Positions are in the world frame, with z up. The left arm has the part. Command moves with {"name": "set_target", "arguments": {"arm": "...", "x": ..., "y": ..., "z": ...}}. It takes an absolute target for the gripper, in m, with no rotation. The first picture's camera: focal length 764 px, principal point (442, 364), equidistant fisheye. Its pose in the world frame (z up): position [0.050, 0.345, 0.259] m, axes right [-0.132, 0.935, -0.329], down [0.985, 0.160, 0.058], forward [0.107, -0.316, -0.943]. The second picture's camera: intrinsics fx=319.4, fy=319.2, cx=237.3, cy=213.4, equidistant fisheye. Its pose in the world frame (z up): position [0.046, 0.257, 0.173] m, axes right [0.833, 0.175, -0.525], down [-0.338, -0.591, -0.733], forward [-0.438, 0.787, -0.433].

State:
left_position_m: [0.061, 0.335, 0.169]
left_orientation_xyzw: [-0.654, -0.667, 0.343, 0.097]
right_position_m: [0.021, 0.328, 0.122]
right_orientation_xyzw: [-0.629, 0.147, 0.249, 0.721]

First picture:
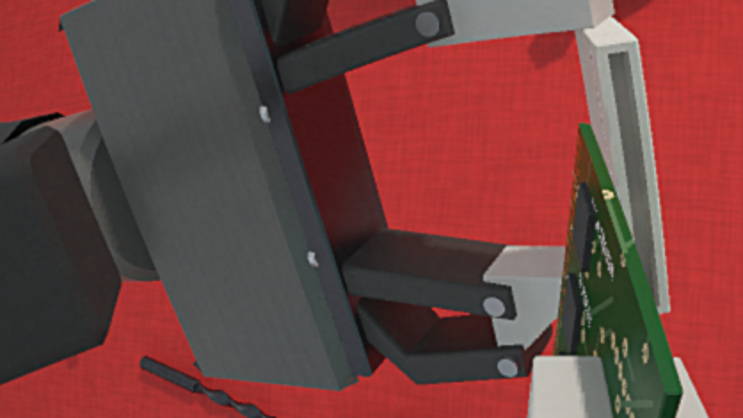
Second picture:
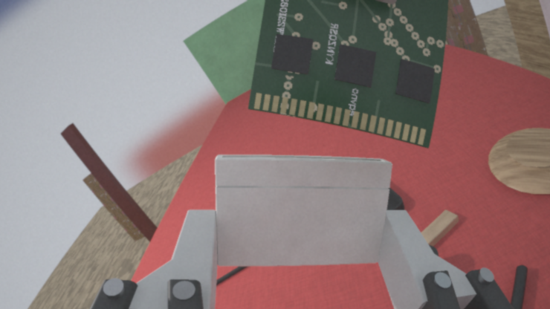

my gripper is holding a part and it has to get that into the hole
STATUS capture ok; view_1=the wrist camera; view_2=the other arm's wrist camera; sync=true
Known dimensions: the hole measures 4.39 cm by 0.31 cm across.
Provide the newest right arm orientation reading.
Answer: [-0.629, 0.147, 0.249, 0.721]
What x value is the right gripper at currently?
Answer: 0.021
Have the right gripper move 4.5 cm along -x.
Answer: {"name": "set_target", "arguments": {"arm": "right", "x": -0.024, "y": 0.328, "z": 0.122}}
